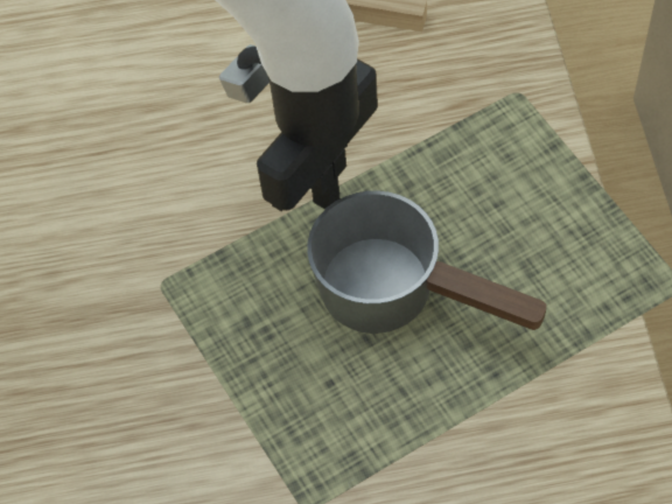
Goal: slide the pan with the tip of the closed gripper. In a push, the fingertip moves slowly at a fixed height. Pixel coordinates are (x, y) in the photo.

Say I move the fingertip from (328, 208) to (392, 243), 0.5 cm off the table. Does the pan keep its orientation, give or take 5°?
No.
